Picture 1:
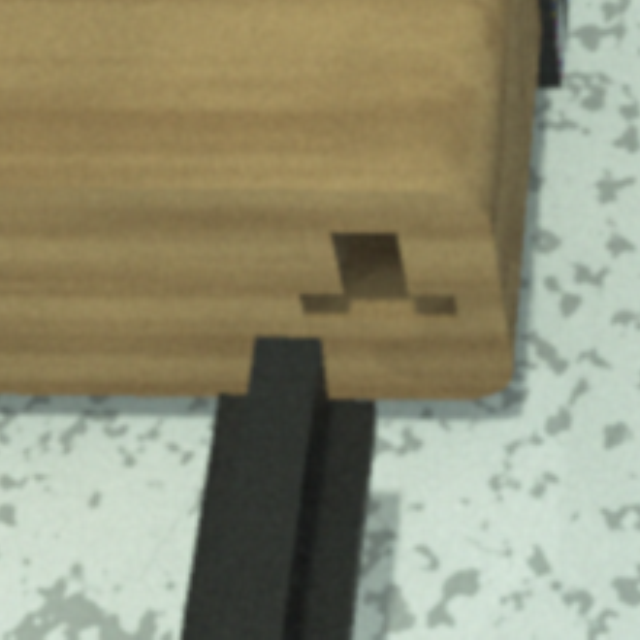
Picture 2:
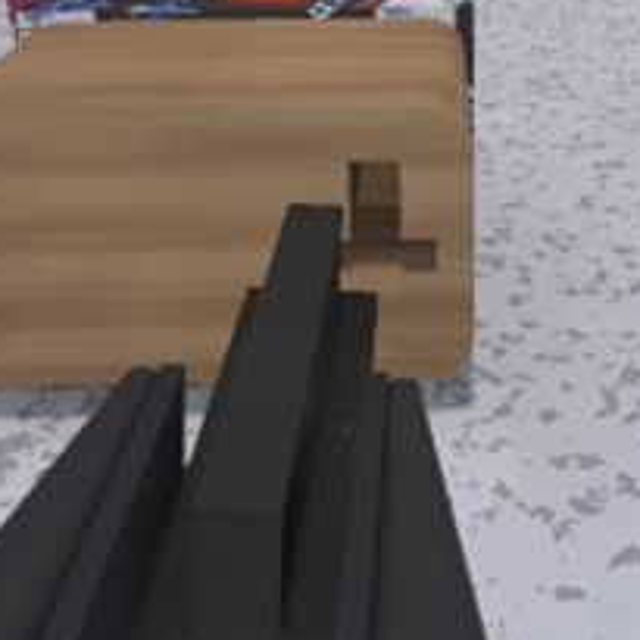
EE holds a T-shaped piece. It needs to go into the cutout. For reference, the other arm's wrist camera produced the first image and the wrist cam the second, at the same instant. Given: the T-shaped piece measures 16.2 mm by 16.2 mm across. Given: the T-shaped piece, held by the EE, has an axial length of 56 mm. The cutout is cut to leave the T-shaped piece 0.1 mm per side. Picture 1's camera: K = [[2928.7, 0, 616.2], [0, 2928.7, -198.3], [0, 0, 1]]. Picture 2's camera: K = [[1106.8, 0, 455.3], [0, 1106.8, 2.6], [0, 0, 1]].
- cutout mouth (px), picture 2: [375, 218]
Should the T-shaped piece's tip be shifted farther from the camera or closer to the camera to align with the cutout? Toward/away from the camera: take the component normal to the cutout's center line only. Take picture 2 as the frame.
closer
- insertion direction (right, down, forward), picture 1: [0.05, -0.74, 0.67]
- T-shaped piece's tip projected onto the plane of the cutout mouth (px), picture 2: [323, 223]
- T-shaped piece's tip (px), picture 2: [314, 264]
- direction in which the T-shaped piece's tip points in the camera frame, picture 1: [0.05, -0.74, 0.67]
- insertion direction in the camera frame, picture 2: [-0.02, -0.23, 0.97]
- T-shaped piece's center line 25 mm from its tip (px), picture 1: [262, 604]
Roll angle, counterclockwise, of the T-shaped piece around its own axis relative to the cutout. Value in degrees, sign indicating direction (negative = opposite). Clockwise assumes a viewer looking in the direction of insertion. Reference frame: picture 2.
-4
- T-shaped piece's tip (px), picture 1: [294, 379]
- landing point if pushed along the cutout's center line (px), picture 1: [308, 281]
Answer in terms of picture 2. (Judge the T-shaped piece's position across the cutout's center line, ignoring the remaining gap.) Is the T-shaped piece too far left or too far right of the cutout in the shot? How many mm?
Left, 6.7 mm
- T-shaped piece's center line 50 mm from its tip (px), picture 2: [248, 550]
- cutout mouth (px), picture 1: [372, 277]
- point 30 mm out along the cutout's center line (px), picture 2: [360, 334]
